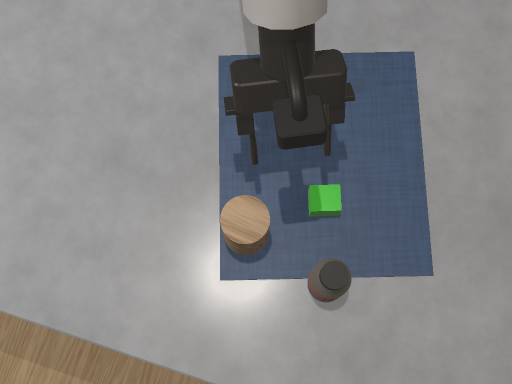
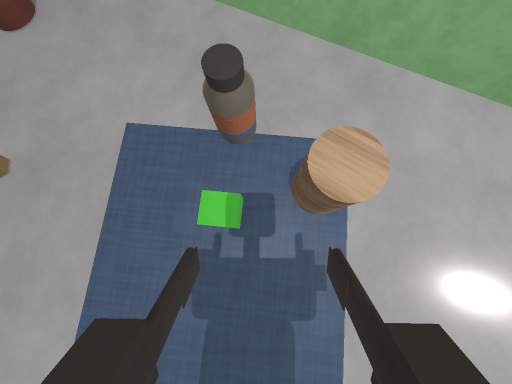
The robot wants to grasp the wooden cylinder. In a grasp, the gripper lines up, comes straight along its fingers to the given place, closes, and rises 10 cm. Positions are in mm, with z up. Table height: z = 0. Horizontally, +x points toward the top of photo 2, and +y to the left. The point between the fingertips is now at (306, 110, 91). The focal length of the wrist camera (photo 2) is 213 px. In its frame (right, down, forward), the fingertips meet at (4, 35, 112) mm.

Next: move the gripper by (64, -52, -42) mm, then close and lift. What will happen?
It's held firmly, and lifts cleanly.

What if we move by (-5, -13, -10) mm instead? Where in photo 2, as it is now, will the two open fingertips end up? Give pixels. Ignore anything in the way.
(225, 264) and (345, 265)

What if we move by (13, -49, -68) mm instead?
(279, 233) and (360, 233)

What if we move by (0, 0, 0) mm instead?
(199, 258) and (328, 259)

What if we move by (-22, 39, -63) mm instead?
(172, 278) and (256, 278)

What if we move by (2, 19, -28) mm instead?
(183, 249) and (285, 250)

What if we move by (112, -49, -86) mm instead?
(276, 134) and (344, 133)

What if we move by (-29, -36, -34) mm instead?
(266, 298) and (371, 299)
